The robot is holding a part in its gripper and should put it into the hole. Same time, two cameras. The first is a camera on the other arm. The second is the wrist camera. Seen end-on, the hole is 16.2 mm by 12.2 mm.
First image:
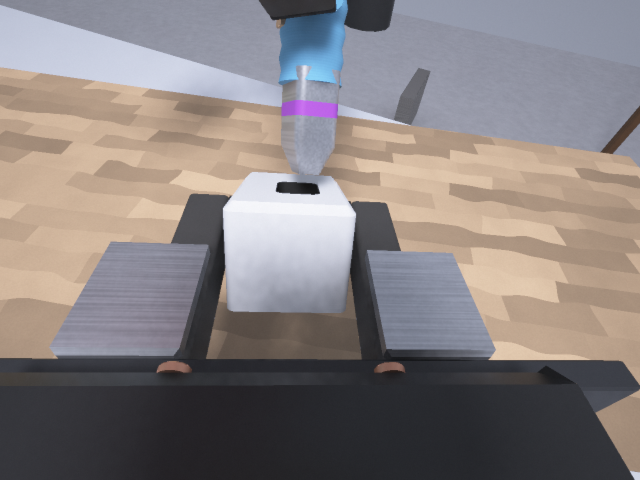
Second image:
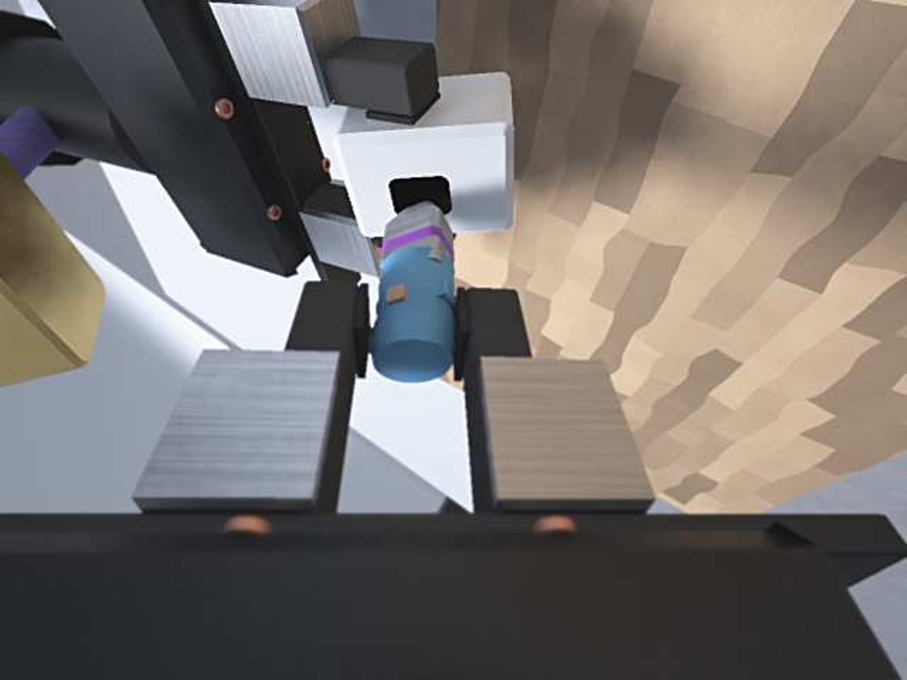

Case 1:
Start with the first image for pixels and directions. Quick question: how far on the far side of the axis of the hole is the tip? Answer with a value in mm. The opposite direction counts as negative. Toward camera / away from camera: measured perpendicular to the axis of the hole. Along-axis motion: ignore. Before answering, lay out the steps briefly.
The first image: tip at [305, 172], hole at [297, 187]
The second image: tip at [420, 213], hole at [420, 197]
Let g be the gap along the axis, d the offset away from the first image's camera, and s the offset to the right in the first image
s ≈ 2.0 mm
In the first image it looks 4.3 mm out along the axis: 0.98 g + 0.21 d = 4.3
In the second image it looks 0.5 mm across the axis (right is positive): 0.97 d + 0.24 s = 0.5
Solving: g = 4.4 mm, d = 0.0 mm
So: 0.0

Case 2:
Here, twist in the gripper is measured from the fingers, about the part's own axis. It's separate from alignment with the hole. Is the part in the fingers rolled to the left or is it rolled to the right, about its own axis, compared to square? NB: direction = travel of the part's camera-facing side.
Right

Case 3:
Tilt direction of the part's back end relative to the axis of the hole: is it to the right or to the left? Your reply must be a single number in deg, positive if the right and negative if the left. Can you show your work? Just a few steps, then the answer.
Tip at [305, 172]
30 mm back along its center line: [311, 53]
If it were straight, that would be at [311, 52]
The difference has a component of 0.2 px to the right
At about 3.95 px/mm, that's 0.2 / 3.95 = 0.1 mm
Its back end leans asin(0.1 / 30) = 0° that way
So: 0

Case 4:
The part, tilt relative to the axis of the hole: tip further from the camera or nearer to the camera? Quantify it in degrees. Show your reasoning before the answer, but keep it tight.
Tip at [305, 172]
30 mm back along its center line: [311, 53]
If it were straight, that would be at [311, 52]
The difference has a component of 1.1 px further from the camera
At about 0.69 px/mm, that's 1.1 / 0.69 = 1.6 mm
Its back end leans asin(1.6 / 30) = 3° that way, so its tip points nearer to the camera
So: 3° nearer

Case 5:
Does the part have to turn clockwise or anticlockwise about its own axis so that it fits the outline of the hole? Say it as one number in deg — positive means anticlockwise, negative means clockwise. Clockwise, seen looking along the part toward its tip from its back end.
-18
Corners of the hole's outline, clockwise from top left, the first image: [277, 181], [317, 183], [320, 195], [274, 193]
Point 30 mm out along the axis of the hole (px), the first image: [302, 71]
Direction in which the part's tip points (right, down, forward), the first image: [-0.06, 0.95, 0.31]
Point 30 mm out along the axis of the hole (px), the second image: [409, 276]
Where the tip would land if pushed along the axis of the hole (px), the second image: [421, 203]
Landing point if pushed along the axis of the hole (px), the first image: [304, 188]
